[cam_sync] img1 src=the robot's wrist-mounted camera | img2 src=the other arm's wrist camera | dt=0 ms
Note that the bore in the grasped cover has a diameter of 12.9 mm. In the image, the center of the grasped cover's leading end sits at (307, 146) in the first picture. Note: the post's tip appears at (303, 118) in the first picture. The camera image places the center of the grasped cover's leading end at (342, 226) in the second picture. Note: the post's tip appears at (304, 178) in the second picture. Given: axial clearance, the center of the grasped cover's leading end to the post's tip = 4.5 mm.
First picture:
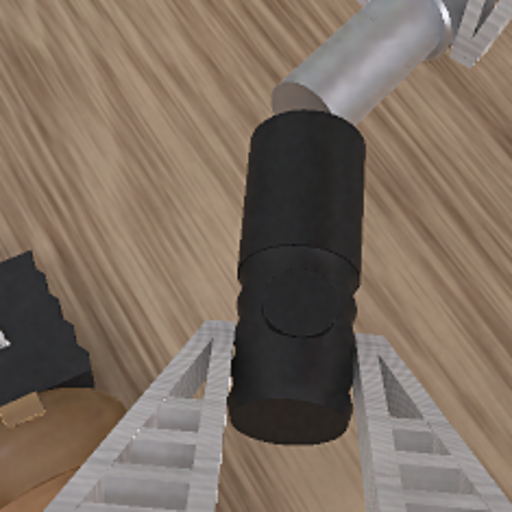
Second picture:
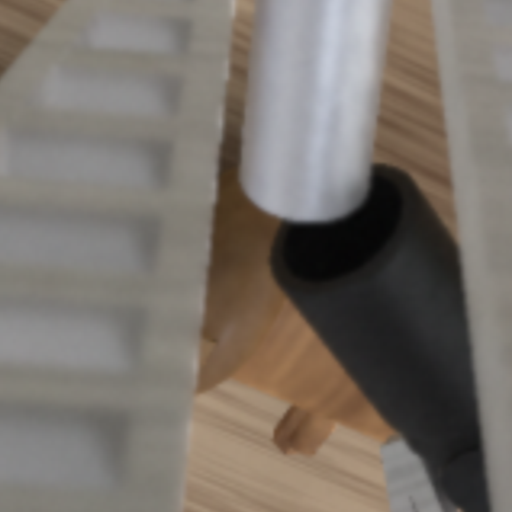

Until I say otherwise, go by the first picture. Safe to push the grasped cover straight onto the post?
Not yet. Swing the grasped cover's rear end 32° toward the top of the picture and 13° further from the camera, pivoting on its leading end. Shift the grasped cover 3.2 mm toward the top of the picture and 2.5 mm further from the camera. Then guide it straight on.
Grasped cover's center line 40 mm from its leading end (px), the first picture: (289, 409)
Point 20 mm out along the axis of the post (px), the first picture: (214, 202)
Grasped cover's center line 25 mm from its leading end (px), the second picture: (461, 388)
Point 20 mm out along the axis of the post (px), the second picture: (286, 338)
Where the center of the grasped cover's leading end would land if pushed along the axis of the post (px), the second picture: (346, 188)
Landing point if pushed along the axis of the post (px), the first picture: (327, 127)
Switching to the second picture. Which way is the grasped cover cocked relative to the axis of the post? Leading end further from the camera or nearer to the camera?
Nearer
